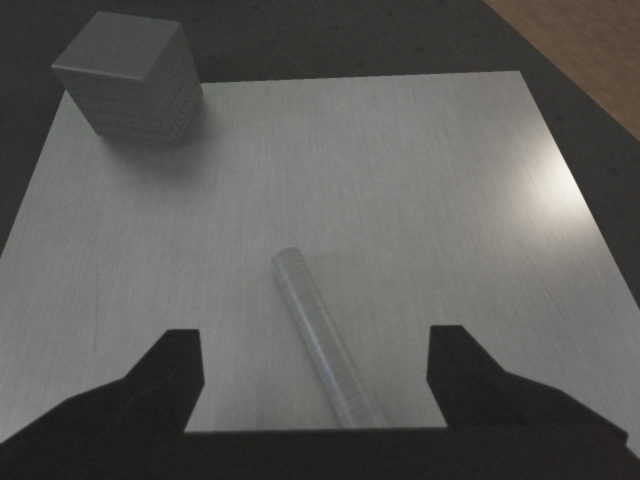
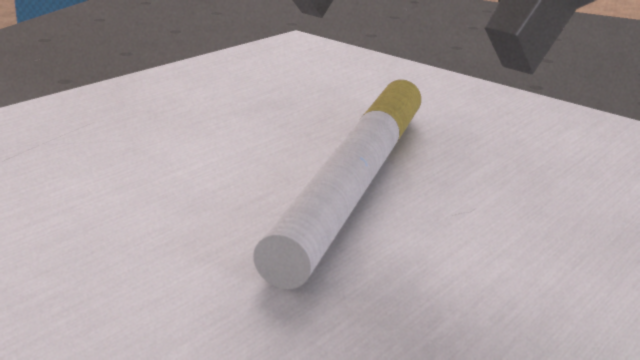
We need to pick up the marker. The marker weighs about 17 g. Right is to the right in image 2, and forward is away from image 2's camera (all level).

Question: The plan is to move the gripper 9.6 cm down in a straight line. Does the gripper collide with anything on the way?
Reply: Yes.
